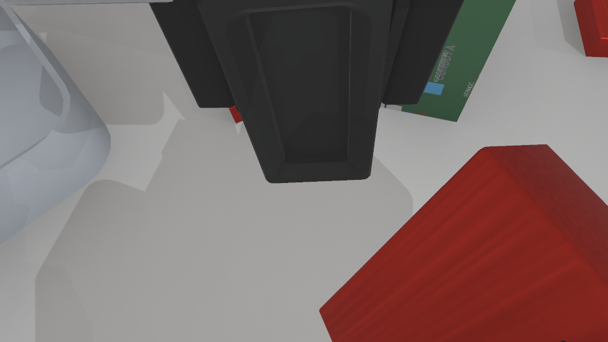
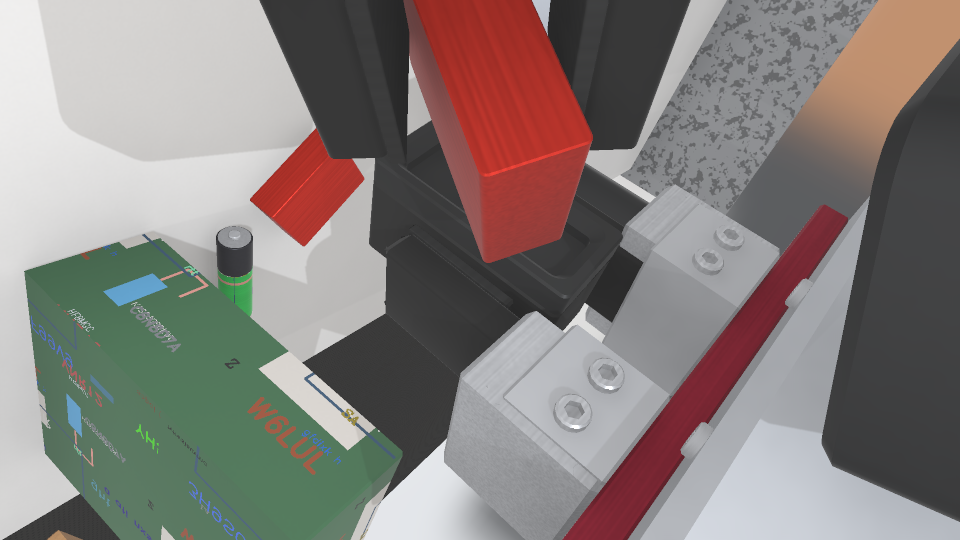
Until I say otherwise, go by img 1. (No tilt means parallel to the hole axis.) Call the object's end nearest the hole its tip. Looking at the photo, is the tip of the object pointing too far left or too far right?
It's pointing too far left.

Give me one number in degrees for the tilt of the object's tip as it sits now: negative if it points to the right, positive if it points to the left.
+23°

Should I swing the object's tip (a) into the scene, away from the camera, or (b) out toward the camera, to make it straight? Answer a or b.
b

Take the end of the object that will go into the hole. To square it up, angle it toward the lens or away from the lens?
Toward the lens

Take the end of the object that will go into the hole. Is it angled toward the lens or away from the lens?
Away from the lens

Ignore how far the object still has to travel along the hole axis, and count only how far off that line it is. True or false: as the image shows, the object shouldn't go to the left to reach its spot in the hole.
False

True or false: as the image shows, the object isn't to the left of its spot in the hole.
True
